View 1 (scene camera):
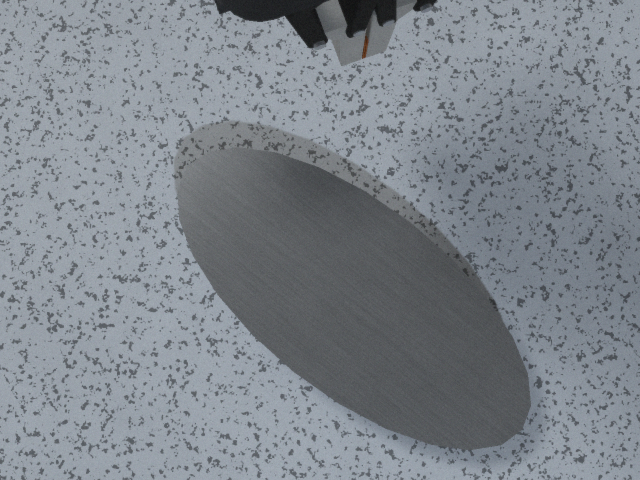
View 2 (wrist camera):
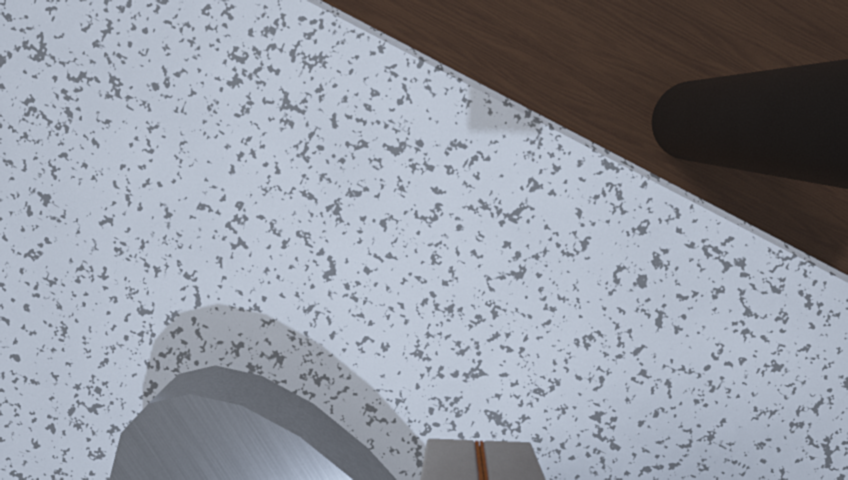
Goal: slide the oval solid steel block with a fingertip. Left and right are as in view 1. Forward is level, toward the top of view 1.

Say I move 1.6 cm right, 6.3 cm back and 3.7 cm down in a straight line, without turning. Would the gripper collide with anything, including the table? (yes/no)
no
